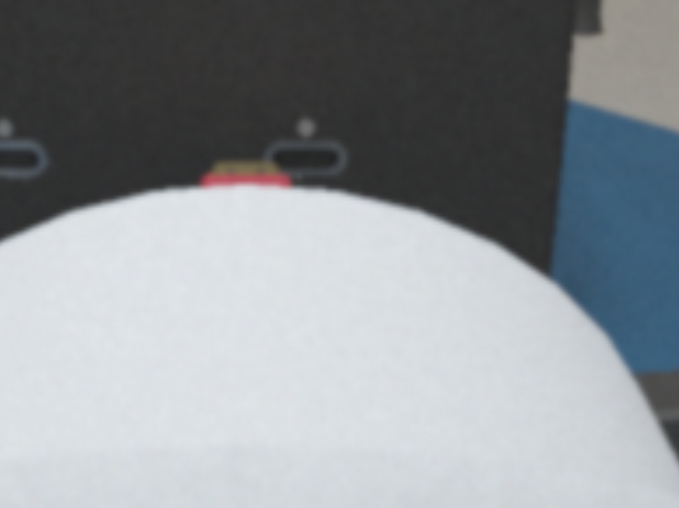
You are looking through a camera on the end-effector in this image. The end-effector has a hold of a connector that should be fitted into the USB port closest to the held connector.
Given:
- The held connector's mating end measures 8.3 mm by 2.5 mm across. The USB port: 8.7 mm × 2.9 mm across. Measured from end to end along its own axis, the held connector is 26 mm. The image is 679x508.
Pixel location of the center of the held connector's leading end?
(246, 171)

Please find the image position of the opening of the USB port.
(305, 158)

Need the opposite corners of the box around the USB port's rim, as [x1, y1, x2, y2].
[272, 147, 339, 169]

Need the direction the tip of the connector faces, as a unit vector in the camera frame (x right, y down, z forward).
[0.00, -0.32, 0.95]

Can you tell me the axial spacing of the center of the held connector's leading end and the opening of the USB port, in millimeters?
5.4 mm

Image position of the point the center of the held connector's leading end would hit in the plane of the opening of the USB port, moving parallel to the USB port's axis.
(246, 154)

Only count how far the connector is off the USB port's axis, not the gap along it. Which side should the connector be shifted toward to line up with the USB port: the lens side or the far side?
the far side
